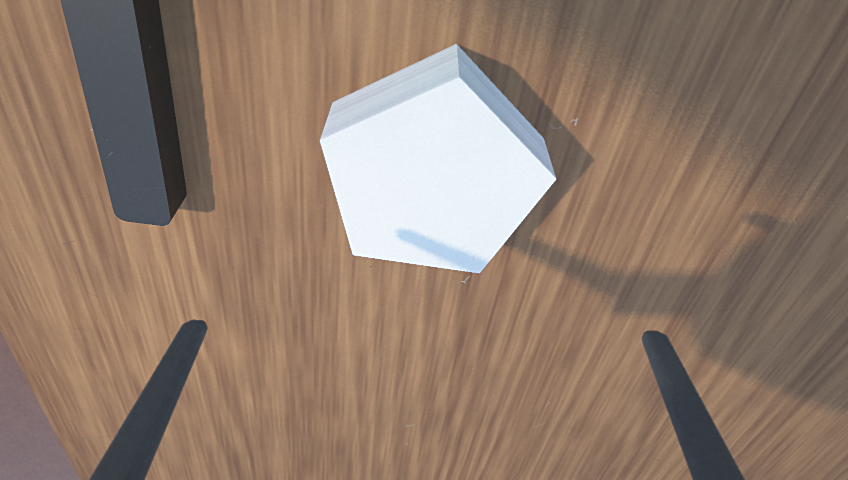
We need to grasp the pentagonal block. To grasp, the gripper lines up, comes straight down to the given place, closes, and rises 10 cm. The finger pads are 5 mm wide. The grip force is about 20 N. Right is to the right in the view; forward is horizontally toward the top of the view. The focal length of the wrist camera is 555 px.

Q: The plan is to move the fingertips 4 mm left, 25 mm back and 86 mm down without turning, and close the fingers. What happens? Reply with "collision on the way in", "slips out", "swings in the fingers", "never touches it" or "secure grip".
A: secure grip

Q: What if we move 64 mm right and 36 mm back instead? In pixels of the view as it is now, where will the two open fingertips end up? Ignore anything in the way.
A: [464, 414] and [840, 423]

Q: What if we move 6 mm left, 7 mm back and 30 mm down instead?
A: [226, 263] and [588, 272]
